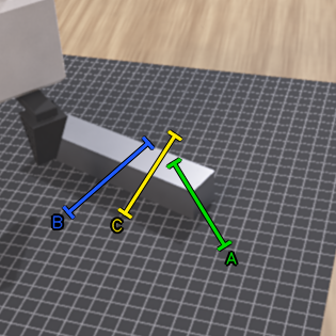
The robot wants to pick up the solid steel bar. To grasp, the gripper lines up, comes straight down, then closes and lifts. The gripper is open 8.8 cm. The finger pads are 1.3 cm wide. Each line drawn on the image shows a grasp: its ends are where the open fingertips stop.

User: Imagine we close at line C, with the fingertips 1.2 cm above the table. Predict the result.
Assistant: It swings in the fingers, since they grip too far from its center of mass.
